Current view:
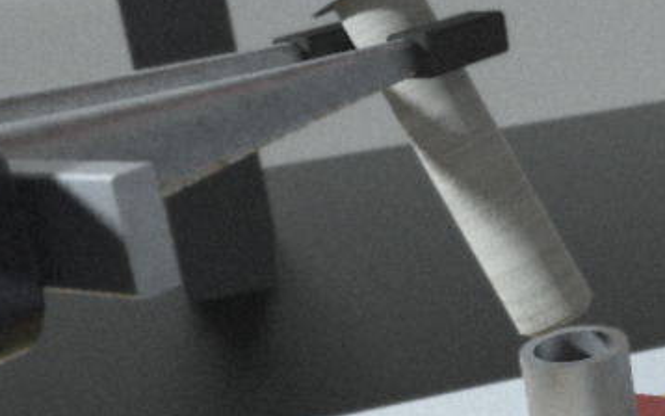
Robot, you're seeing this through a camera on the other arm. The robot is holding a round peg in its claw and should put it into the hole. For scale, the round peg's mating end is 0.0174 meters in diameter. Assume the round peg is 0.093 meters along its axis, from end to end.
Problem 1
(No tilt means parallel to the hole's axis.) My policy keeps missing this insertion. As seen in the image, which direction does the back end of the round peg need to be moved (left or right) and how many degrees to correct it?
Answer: Right, 21 degrees

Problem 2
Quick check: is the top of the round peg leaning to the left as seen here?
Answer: Yes.

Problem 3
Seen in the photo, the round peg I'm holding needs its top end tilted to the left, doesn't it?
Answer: No

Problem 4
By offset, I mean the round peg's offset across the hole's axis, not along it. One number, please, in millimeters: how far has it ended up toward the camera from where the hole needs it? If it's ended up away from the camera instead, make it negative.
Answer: +3 mm

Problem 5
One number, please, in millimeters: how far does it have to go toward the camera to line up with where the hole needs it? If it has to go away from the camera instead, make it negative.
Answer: -3 mm

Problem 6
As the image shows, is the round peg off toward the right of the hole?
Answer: No

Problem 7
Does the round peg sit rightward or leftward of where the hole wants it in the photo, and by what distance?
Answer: Leftward, 2 mm

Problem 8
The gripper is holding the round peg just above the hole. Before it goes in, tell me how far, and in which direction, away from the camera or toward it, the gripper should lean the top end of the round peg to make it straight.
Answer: 6 degrees, toward the camera
